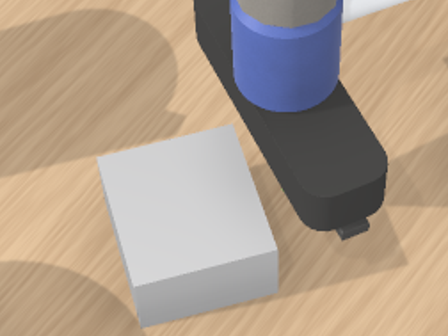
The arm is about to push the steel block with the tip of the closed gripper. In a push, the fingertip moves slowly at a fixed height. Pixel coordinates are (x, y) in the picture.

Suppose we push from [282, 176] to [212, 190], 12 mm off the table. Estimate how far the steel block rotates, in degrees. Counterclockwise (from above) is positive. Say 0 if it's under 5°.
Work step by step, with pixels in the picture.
In the picture, it goes mostly left.
The center of mass is at [187, 225]. Projected to the push's height, it's at [188, 233].
The push's line passes above the center of mass.
Pushing left, above the center of mass, turns it counterclockwise.
Answer: 13
